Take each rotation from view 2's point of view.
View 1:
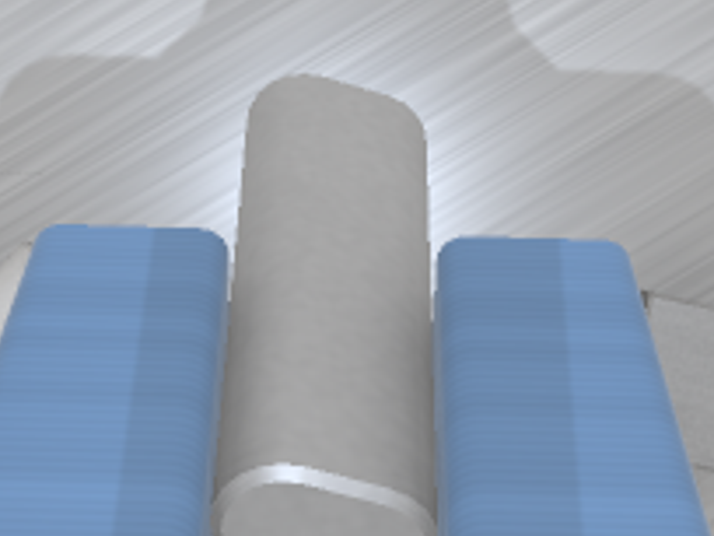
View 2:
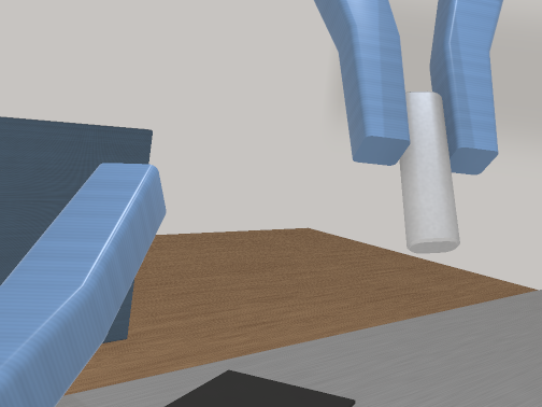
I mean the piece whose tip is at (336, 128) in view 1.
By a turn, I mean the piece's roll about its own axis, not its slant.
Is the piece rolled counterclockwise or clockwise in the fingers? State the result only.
counterclockwise
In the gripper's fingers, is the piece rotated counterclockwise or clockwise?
counterclockwise
